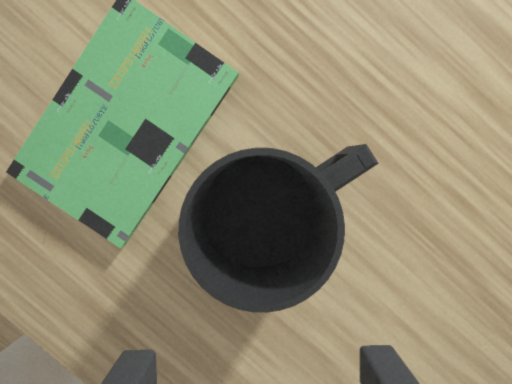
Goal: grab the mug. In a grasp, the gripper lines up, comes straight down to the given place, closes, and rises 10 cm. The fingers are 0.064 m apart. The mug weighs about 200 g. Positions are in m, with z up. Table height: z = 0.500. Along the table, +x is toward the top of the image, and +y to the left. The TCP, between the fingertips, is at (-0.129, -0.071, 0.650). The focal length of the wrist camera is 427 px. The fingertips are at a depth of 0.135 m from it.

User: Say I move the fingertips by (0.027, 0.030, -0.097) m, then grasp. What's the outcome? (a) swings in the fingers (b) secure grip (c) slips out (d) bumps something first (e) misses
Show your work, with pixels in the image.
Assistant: Open fingertips: (141, 231) and (260, 229)
Their height above the table: 0.054 m
Way in: clear.
The fingers overlap it by 0.025 m from their tips.
Width at the pads: 0.003 m
Once gripped, the pads press on it head-on.
Weight: about 200 g
Center of mass: (268, 212), 0.043 m horizontally from the middle of where it's gripped
The pads can hold that.
Answer: b

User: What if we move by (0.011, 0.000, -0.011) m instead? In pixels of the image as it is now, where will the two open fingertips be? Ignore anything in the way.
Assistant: (163, 321) and (351, 317)

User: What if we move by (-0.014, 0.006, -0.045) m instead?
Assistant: (167, 348) and (318, 345)

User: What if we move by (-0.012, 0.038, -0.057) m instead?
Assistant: (101, 331) and (242, 328)

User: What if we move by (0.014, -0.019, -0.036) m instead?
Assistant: (225, 290) and (386, 286)
